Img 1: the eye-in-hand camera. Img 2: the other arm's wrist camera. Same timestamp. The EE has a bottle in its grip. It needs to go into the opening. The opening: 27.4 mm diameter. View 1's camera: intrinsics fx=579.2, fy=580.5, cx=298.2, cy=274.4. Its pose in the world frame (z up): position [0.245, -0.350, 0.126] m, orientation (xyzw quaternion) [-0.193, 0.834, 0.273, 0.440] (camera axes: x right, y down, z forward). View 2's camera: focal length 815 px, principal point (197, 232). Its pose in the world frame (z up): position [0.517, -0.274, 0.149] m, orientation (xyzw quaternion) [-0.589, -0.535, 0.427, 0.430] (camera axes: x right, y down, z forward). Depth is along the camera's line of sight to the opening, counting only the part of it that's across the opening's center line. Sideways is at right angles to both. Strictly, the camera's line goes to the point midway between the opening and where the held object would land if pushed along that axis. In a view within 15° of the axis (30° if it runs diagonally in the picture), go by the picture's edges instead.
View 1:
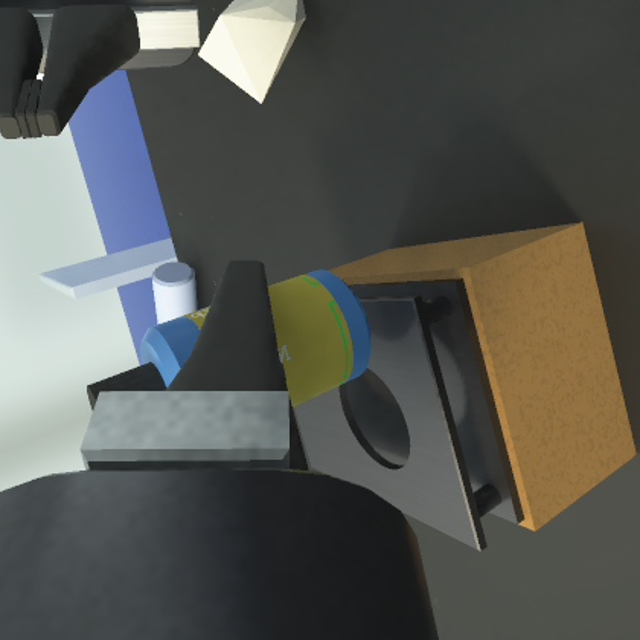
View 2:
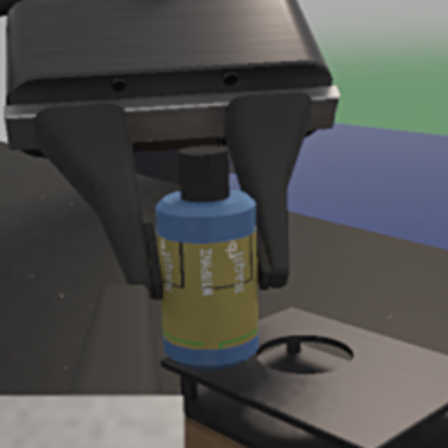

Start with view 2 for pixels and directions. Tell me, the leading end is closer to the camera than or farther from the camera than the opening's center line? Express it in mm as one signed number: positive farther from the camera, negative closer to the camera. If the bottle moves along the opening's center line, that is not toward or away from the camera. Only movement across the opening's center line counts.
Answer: -13

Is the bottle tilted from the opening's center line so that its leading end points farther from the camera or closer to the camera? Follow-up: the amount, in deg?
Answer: 0.0 degrees
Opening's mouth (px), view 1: (372, 416)
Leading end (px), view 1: (341, 320)
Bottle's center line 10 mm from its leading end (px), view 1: (304, 335)
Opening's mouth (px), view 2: (304, 353)
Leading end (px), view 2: (211, 352)
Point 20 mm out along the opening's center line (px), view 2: (303, 286)
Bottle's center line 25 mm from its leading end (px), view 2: (207, 263)
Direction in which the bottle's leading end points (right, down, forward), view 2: [0.04, 0.96, 0.26]
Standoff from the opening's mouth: 6 mm
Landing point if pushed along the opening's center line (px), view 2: (212, 375)
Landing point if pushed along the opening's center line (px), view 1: (364, 311)
